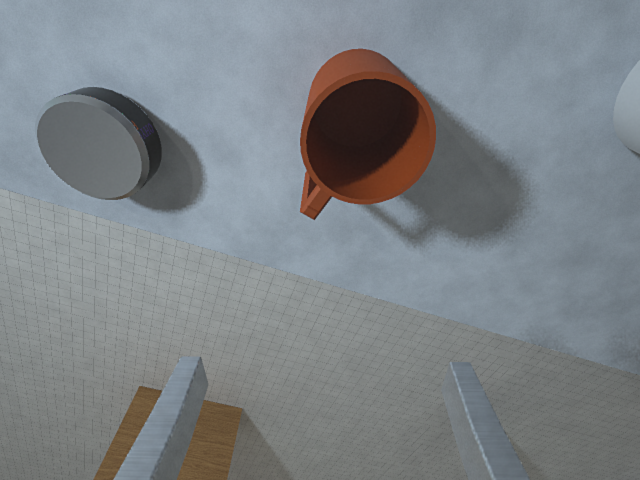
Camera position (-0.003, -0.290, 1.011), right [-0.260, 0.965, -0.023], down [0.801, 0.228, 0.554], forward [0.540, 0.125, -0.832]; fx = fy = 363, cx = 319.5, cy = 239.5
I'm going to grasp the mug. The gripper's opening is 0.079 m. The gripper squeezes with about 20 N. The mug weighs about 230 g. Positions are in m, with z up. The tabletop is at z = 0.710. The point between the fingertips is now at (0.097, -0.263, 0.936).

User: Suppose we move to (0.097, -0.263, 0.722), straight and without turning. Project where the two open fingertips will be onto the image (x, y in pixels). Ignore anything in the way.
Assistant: (279, 148) and (376, 149)

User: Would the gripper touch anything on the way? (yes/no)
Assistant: yes
